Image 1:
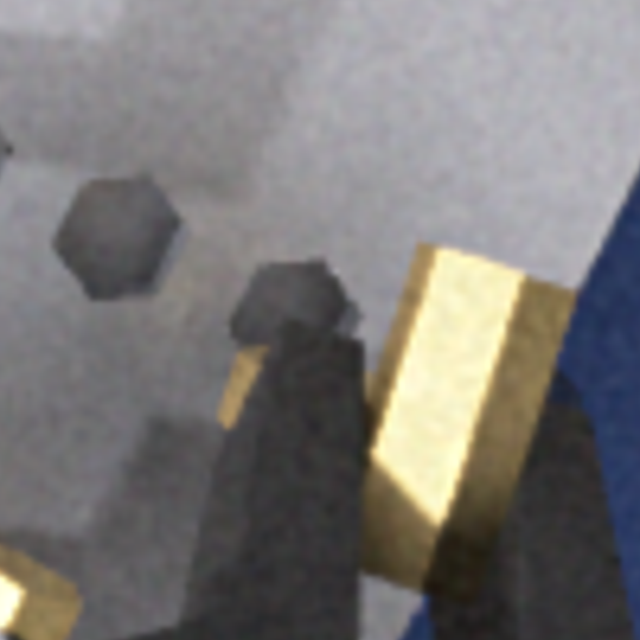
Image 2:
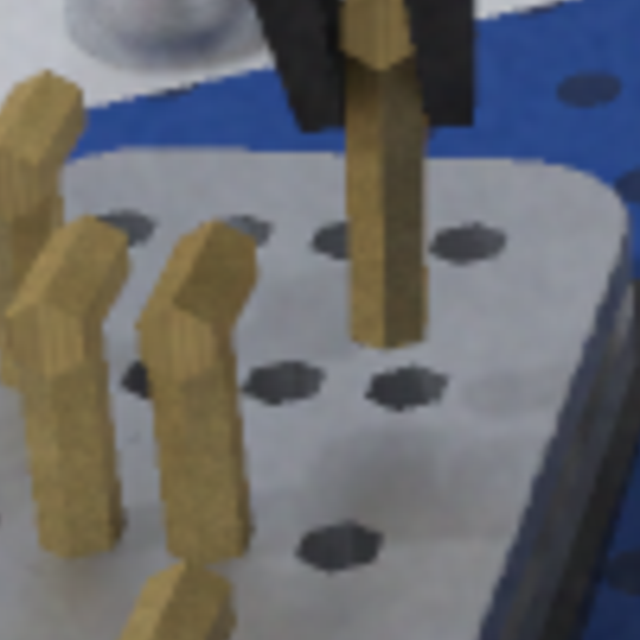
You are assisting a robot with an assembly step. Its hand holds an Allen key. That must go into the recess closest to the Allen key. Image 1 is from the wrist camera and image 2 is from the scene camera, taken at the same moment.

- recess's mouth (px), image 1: (295, 321)
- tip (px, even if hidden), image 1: (281, 400)
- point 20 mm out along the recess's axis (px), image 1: (337, 378)
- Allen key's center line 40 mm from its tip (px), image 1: (437, 504)
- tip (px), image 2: (388, 335)
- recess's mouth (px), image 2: (406, 388)
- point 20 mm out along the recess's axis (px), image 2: (392, 226)
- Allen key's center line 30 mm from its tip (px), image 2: (384, 76)
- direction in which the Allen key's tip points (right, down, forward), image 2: [0.00, 0.96, 0.27]
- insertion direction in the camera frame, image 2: [0.06, 0.93, 0.36]
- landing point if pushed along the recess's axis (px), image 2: (395, 408)
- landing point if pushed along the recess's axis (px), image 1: (265, 373)
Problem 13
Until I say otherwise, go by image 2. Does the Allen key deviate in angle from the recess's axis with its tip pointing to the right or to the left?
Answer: left
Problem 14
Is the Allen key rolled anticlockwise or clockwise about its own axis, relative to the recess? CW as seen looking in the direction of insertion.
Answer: anticlockwise
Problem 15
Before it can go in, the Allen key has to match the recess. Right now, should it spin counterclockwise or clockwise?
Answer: clockwise
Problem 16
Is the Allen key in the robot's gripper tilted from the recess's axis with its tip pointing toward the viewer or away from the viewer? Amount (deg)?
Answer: toward, 5°
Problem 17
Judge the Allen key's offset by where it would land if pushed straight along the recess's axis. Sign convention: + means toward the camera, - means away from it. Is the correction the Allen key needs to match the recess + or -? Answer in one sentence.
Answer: The correction is -.
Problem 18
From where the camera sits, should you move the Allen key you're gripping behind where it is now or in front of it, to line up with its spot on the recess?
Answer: Behind
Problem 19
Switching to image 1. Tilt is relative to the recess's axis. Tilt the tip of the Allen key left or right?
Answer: Right
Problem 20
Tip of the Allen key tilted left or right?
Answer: Left
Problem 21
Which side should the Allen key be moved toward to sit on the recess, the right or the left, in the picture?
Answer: right
